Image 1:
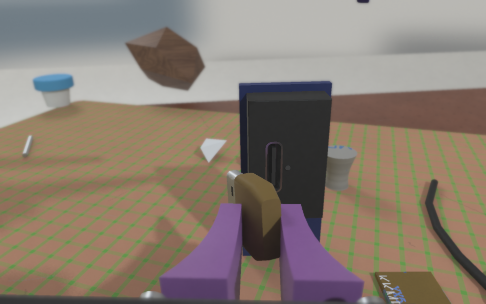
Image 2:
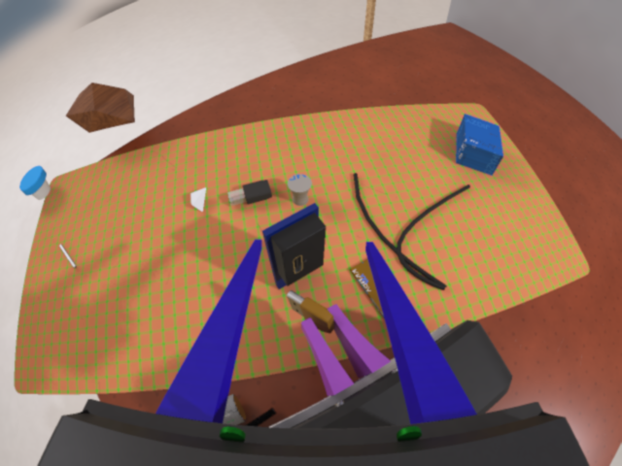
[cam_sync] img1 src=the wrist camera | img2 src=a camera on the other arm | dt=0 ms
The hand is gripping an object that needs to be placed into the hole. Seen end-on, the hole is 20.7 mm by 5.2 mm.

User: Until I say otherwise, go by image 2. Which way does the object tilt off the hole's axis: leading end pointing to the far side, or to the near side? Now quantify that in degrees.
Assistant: 8.3° to the far side
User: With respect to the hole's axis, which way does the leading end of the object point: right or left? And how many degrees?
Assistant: 21.5° left
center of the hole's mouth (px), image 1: (273, 168)
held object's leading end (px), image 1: (234, 198)
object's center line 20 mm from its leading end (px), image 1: (257, 217)
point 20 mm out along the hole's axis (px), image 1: (280, 193)
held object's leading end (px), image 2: (291, 300)
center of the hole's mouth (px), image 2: (298, 264)
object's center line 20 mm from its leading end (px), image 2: (317, 316)
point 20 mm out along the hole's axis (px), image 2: (315, 288)
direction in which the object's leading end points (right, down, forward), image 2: [-0.78, -0.41, 0.47]
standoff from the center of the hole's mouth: 17.3 mm
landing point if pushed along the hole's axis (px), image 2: (277, 278)
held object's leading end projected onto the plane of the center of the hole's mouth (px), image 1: (234, 175)
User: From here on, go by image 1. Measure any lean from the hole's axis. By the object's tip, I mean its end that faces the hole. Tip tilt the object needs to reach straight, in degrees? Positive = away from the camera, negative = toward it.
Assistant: -9.8°
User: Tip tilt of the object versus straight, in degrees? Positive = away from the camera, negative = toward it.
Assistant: +9.8°
